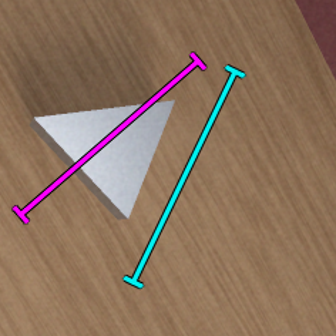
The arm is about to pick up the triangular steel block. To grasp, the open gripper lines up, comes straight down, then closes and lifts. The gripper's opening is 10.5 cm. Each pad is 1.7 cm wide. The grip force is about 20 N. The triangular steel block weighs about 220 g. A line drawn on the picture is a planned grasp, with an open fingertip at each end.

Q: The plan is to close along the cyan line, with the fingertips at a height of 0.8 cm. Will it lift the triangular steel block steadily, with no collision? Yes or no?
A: No
